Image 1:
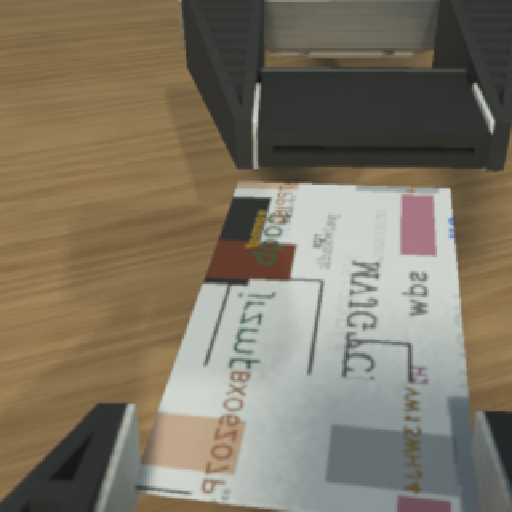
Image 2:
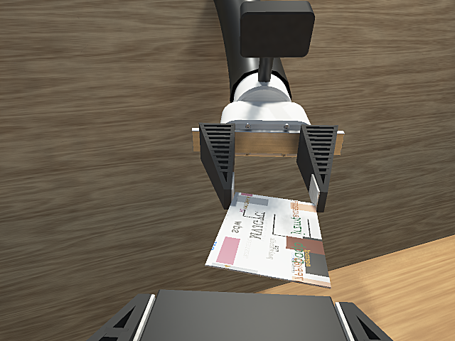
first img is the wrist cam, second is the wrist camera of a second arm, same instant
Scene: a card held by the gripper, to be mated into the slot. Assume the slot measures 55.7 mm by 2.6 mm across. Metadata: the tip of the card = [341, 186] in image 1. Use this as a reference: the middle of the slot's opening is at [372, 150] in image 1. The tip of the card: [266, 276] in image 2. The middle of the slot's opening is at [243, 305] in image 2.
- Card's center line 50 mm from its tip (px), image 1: [321, 333]
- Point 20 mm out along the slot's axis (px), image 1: [380, 194]
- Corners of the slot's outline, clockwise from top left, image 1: [272, 146], [474, 147], [473, 155], [272, 153]
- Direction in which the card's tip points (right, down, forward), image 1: [0.17, -0.51, 0.84]
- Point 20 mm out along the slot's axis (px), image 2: [243, 272]
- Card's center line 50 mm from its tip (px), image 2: [271, 222]
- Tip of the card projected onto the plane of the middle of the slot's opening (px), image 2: [269, 305]
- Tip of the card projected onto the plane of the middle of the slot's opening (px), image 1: [337, 149]

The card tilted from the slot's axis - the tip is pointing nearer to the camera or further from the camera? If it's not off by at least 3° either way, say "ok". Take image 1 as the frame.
ok

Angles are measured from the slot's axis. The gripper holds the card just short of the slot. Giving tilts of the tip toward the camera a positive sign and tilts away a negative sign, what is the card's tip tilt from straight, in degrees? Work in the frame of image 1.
-2°

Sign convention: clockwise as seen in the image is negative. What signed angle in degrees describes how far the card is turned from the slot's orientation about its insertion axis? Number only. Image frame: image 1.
4

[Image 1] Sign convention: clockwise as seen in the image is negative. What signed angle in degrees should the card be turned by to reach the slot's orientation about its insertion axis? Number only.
-4

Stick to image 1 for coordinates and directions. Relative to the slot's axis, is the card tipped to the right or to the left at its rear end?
Left

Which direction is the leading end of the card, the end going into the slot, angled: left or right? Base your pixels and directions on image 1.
right

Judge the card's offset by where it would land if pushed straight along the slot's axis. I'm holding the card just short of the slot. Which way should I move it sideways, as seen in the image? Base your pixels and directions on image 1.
Right.

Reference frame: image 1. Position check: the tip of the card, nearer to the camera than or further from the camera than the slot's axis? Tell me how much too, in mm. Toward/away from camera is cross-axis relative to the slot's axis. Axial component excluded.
Nearer, 2.0 mm

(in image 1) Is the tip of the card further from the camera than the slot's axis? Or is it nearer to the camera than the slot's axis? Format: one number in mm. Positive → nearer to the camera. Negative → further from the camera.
2.0

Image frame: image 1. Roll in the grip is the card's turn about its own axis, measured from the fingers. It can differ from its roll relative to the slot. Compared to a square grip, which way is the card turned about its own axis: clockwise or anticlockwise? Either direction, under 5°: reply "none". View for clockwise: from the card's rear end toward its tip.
none

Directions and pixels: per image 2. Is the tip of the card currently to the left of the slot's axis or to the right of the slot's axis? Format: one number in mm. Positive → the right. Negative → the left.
9.7
